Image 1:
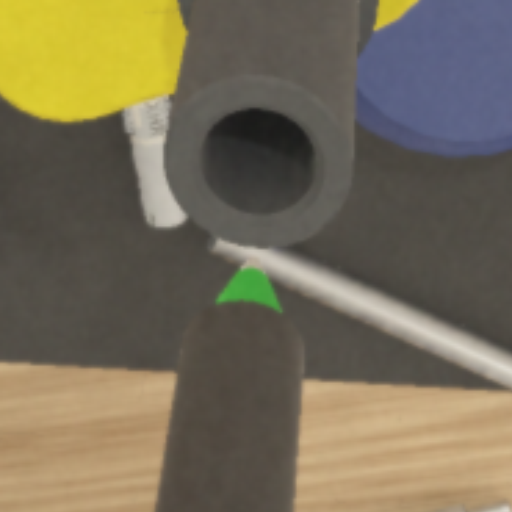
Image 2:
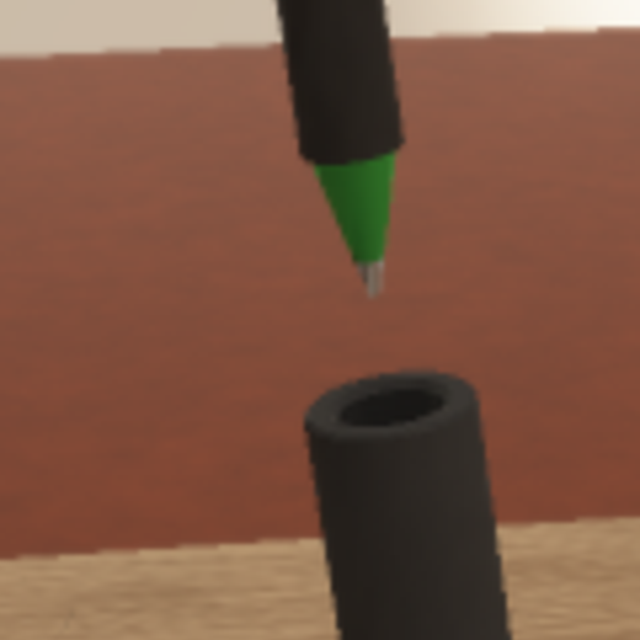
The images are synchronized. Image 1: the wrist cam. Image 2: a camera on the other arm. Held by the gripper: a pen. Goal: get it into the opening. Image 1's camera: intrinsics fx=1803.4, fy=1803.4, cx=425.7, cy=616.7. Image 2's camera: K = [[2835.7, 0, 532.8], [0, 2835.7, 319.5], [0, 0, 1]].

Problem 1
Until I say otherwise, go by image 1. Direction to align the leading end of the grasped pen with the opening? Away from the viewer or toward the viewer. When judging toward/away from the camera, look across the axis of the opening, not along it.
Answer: toward
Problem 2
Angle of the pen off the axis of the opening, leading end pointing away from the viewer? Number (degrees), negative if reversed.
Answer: 0
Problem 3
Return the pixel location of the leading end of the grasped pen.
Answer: [253, 261]
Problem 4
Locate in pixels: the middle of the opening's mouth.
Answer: [257, 166]
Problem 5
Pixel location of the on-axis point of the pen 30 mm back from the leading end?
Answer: [228, 483]
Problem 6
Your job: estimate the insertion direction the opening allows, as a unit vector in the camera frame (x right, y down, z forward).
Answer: [-0.01, -0.66, 0.75]
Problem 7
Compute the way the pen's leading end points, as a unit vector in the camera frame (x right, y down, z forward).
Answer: [-0.01, -0.66, 0.75]
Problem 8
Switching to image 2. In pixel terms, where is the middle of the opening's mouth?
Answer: [390, 402]
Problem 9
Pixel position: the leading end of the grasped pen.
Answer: [374, 294]
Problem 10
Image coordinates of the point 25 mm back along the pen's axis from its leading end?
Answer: [333, 24]
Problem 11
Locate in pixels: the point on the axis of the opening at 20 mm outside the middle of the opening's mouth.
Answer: [359, 196]
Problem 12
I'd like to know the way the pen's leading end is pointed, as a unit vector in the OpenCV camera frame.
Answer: [0.12, 0.93, 0.33]
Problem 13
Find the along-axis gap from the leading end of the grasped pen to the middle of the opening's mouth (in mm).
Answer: 11.4 mm
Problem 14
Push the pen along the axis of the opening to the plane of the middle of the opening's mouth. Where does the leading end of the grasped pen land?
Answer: [392, 411]
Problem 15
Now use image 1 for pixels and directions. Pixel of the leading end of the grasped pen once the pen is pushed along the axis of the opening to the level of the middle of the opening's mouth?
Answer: [261, 192]
